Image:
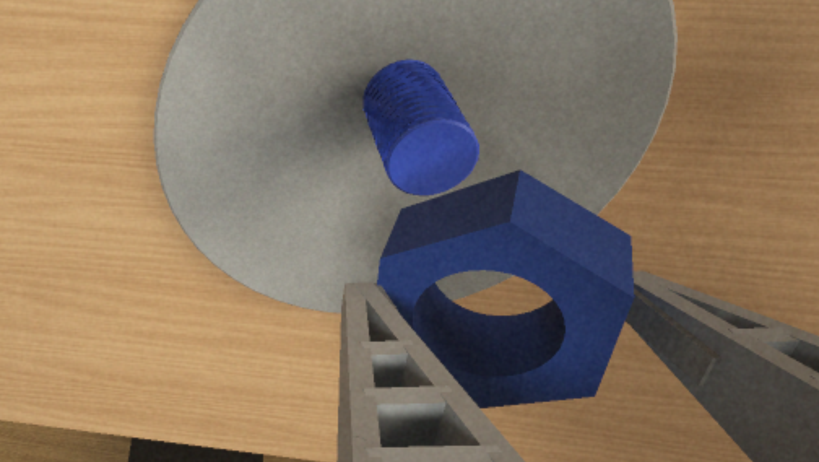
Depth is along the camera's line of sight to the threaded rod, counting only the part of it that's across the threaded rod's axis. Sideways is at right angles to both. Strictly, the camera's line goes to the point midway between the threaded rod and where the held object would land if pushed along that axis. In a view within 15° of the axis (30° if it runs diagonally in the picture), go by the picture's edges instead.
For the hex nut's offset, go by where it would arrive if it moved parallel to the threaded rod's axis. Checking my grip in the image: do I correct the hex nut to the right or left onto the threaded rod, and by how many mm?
Left, 1.8 mm
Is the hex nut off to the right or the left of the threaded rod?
It's off to the right.
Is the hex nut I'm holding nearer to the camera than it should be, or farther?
It's nearer than it should be.
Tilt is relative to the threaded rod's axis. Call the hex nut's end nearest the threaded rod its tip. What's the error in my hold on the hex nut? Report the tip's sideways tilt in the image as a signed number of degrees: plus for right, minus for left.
17°
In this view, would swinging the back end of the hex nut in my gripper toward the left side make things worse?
Yes
